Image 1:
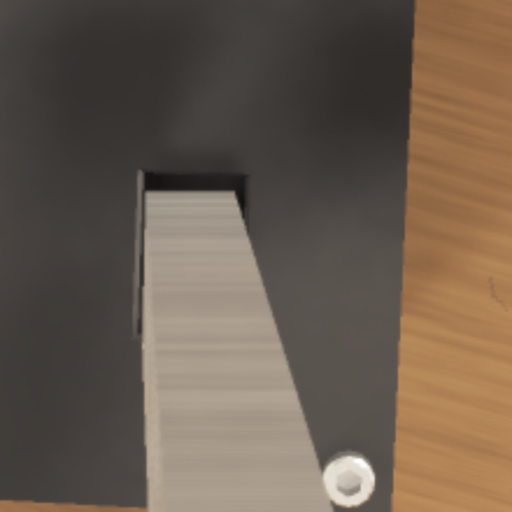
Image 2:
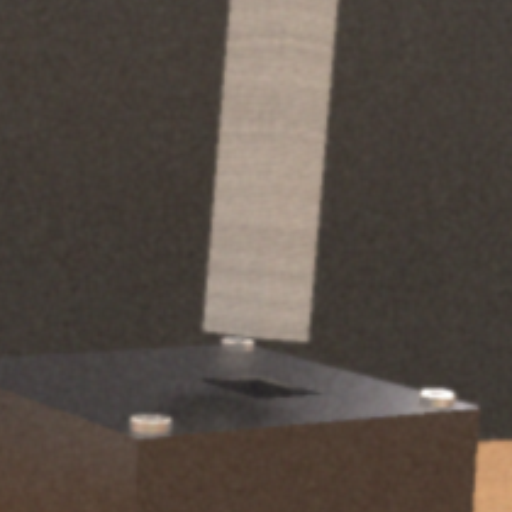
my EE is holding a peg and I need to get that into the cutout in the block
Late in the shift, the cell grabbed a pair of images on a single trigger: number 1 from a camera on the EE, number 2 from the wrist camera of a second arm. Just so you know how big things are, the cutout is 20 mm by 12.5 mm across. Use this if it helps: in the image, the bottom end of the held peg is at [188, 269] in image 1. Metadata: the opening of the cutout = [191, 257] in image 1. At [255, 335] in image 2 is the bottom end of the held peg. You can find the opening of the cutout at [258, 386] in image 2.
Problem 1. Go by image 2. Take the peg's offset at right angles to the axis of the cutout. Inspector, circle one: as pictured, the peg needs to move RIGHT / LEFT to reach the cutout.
Right
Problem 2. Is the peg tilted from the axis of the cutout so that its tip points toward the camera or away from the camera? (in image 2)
toward
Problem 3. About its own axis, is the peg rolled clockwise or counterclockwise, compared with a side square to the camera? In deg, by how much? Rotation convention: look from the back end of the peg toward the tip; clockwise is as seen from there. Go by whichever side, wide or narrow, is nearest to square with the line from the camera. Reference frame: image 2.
counterclockwise, 35°
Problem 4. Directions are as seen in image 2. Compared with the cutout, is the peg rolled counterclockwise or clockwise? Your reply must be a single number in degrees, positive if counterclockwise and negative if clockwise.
1
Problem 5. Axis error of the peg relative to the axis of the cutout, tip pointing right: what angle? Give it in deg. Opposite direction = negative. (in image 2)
-3
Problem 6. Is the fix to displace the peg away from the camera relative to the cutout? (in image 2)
No
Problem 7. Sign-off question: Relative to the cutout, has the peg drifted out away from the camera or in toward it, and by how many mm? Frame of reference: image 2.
Out away from the camera, 2 mm
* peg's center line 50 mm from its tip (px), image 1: [215, 451]
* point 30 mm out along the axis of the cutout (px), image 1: [172, 363]
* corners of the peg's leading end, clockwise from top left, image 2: [203, 330], [250, 333], [307, 341], [260, 338]
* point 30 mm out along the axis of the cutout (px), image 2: [264, 219]
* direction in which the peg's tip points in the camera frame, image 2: [-0.10, 0.99, 0.07]
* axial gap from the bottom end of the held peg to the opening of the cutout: 9 mm
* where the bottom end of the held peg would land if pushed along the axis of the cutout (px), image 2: [253, 384]
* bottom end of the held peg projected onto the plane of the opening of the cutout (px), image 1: [193, 242]
